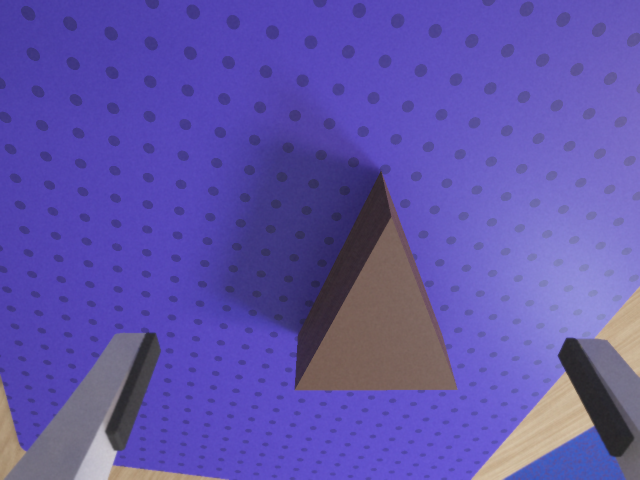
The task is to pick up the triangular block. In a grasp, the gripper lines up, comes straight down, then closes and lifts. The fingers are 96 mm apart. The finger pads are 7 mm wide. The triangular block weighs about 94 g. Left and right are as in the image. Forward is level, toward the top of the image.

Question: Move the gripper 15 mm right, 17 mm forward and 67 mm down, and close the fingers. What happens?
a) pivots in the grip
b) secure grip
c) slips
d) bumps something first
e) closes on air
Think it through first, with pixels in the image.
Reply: Open fingertips: [251, 155] and [536, 159]
Their height above the table: 15 mm
Way in: clear.
Between the pads: nothing. They close 9 mm to the side of it.
Answer: e

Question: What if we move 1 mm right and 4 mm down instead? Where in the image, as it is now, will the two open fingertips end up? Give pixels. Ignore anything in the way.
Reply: [168, 327] and [557, 332]

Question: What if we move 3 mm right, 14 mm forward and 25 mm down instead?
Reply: [188, 233] and [549, 237]

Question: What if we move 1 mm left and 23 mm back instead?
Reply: [172, 399] and [529, 403]

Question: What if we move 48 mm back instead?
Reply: [192, 449] and [510, 453]

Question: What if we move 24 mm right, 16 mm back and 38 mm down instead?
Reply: [277, 284] and [570, 287]

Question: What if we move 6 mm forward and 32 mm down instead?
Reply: [187, 239] and [520, 243]
